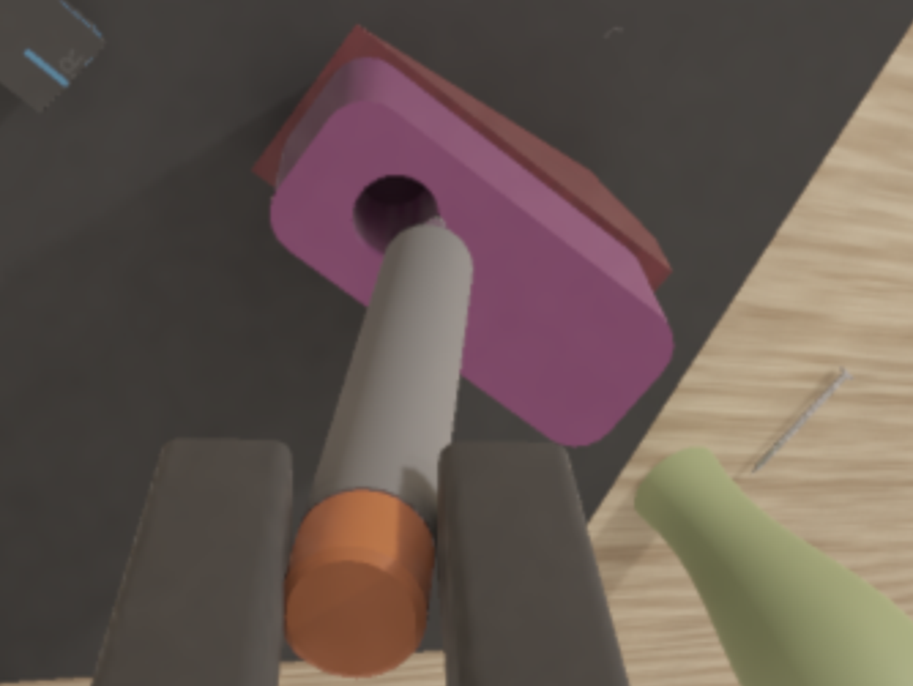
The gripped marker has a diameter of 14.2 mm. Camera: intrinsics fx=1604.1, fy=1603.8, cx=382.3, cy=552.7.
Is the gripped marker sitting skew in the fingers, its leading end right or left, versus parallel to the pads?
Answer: Right
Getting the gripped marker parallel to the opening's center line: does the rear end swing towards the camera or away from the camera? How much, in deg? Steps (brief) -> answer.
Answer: If it were straight, the gripped marker would be seen about 16° from end-on
It's seen about 15° from end-on
Its rear end leans 16 - 15 = 1° towards the camera, so its leading end points away from the camera
=> Away, 1°
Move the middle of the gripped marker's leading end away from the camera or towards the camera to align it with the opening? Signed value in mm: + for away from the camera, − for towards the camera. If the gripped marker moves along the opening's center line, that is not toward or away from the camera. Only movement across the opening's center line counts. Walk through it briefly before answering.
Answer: Leading end at [438, 219], opening at [395, 218]
Gap along the axis ≈ 31.5 mm
Pushed straight in, it lands at [432, 174]
Its miss has a component of 40.8 px towards the camera
Scale that way ≈ 5.14 px/mm
Offset = 40.8 / 5.14 = 7.9 mm
=> 7.9
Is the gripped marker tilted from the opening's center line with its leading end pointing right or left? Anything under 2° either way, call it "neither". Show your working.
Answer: Leading end at [438, 219]
50 mm back along its center line: [418, 308]
If it were straight, that would be at [449, 314]
The difference has a component of 30.6 px left
At about 6.86 px/mm, that's 30.6 / 6.86 = 4.5 mm
Its rear end leans asin(4.5 / 50) = 5° that way, so its leading end points right
=> Right
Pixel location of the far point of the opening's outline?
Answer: [399, 260]
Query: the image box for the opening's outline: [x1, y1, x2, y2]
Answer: [351, 174, 439, 260]
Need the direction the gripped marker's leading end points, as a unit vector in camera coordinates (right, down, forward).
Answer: [0.09, -0.44, 0.89]
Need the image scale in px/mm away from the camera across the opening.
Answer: 5.1
